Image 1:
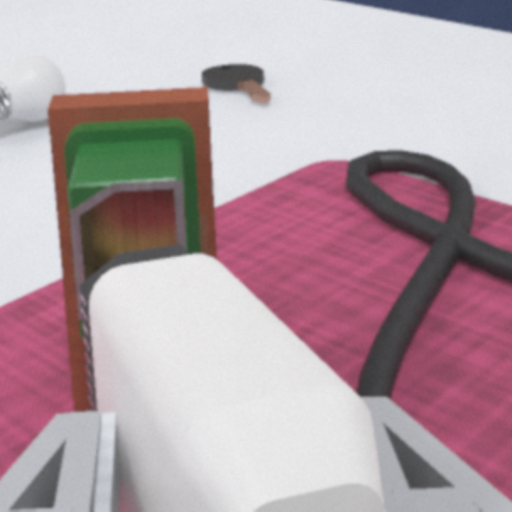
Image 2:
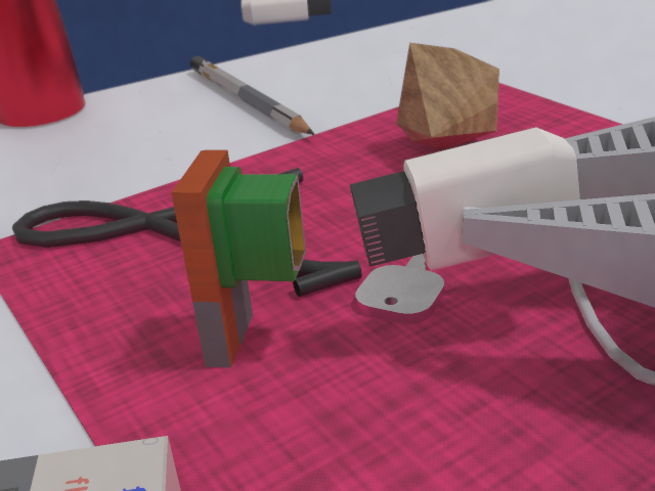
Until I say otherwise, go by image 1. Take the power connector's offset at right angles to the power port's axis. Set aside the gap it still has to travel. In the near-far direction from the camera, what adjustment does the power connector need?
Move it nearer the camera.
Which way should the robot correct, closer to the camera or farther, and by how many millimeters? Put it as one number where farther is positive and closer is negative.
-1.0 mm
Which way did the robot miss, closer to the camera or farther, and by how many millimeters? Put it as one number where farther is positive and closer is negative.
+1.0 mm
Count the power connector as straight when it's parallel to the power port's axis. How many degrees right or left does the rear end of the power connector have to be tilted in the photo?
14° left.
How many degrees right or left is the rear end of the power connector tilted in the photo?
14° right.
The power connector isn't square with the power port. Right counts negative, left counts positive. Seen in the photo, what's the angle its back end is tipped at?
-14°
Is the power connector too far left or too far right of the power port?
right
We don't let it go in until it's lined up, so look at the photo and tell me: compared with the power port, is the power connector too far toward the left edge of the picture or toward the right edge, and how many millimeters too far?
Toward the right edge, 1.2 mm
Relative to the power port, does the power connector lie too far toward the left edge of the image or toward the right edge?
It lies too far toward the right edge.
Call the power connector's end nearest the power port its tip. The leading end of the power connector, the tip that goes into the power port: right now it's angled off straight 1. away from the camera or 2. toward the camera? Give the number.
1
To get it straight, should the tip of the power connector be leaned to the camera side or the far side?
Lean it 10° to the camera side.
